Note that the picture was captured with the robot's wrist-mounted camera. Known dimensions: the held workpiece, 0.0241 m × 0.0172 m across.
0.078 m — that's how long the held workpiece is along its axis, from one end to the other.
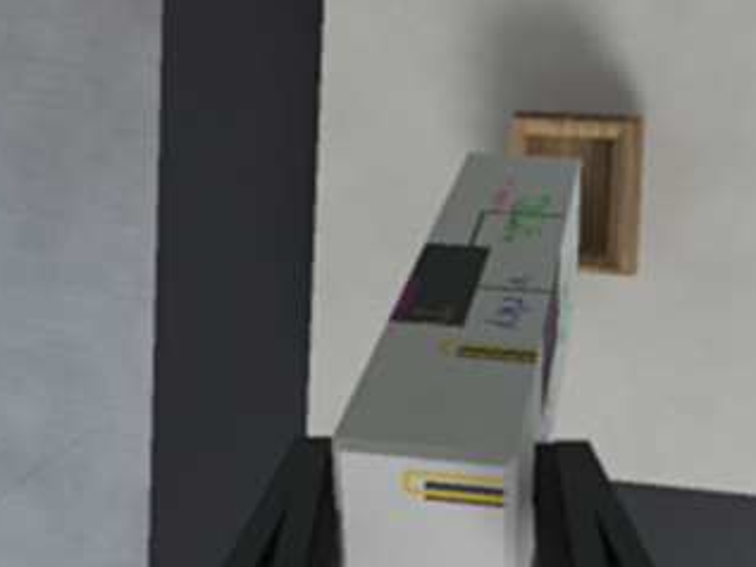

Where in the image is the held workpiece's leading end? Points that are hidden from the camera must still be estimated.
[523, 225]
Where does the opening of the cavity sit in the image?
[565, 196]
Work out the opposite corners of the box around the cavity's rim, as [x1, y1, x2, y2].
[519, 133, 613, 258]
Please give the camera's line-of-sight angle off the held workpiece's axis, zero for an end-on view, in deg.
25 degrees
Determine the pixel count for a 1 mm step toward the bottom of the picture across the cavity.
4.6
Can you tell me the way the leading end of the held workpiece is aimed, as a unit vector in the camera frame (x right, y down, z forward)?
[0.17, -0.36, 0.92]
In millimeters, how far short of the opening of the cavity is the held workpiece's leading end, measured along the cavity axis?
Unclear when looking along the axis: about 58 to 84 mm. A side view would settle it.
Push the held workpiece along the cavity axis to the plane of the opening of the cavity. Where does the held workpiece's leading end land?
[572, 201]
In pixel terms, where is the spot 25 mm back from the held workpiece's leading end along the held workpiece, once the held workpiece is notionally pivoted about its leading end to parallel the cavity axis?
[495, 238]
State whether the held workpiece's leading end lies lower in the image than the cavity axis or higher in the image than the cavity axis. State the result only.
lower
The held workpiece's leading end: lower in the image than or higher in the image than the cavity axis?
lower
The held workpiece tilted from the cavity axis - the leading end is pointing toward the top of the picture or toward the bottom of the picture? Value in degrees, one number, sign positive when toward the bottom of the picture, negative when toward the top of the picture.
-19
